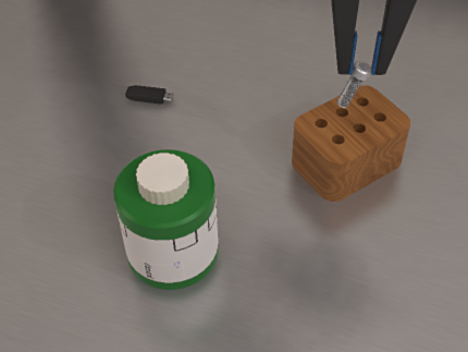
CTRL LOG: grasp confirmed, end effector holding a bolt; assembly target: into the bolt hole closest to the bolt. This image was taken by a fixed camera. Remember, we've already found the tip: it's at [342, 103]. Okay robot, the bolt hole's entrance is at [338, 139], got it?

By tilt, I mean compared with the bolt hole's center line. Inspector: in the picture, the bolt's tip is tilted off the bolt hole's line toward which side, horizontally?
Left
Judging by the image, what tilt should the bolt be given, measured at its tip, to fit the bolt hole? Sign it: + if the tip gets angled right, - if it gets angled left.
18°
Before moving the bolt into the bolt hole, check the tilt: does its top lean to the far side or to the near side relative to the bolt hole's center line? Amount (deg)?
far side, 6 degrees
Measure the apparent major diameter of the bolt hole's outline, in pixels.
13 px
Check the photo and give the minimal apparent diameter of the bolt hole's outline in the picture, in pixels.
9 px
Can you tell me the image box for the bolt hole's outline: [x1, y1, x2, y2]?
[331, 134, 344, 144]
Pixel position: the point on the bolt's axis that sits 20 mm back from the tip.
[355, 81]
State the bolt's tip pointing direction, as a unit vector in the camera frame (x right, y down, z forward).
[-0.30, 0.66, 0.69]
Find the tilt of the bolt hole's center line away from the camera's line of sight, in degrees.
43 degrees
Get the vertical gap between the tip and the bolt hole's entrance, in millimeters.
34 mm
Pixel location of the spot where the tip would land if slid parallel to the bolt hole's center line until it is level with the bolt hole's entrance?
[337, 139]
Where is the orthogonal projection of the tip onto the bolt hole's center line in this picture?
[342, 104]
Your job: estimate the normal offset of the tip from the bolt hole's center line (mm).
1 mm
